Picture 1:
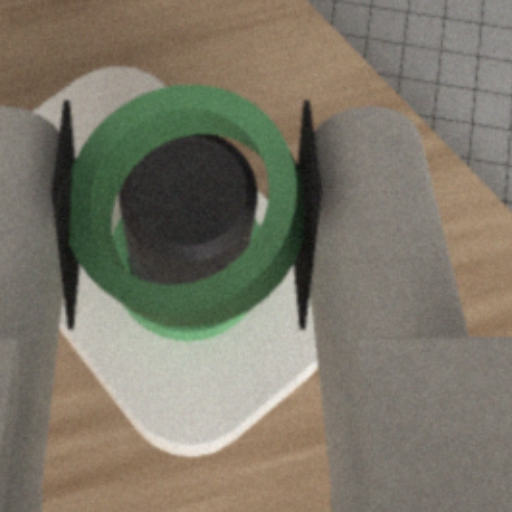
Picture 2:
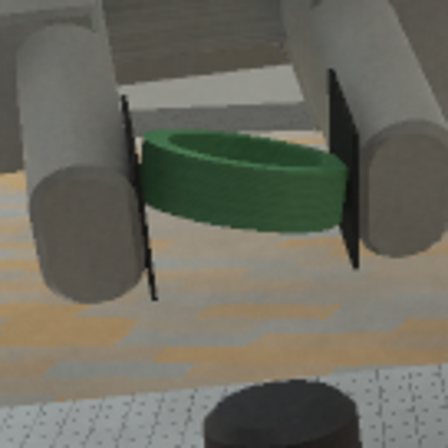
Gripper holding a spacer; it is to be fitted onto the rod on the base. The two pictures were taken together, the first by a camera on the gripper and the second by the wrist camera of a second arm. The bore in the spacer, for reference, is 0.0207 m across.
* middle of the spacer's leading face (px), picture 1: (195, 215)
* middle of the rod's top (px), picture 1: (188, 189)
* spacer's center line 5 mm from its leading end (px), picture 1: (184, 202)
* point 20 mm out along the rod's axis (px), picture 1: (188, 136)
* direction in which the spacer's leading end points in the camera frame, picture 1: [0.26, 0.36, 0.90]
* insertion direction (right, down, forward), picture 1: [0.00, 0.38, 0.93]
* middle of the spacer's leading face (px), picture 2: (238, 208)
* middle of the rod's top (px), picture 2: (278, 403)
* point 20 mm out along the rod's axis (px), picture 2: (259, 255)
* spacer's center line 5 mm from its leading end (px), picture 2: (243, 171)
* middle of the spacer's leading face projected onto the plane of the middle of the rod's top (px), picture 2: (260, 375)
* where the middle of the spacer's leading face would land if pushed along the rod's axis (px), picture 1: (194, 268)

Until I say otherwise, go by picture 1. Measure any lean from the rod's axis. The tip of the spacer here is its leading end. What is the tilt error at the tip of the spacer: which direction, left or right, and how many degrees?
Right, 15°

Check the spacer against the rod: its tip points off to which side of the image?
Right

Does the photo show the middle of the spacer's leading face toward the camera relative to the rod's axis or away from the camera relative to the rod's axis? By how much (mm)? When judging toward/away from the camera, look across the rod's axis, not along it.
toward, 11.5 mm

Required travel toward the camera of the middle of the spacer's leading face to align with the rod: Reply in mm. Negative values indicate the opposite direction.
-11.5

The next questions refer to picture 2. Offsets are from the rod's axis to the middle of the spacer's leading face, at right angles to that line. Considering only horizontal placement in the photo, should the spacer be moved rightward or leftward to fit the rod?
It should be moved rightward.

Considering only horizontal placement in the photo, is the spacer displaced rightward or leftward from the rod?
It's displaced leftward.
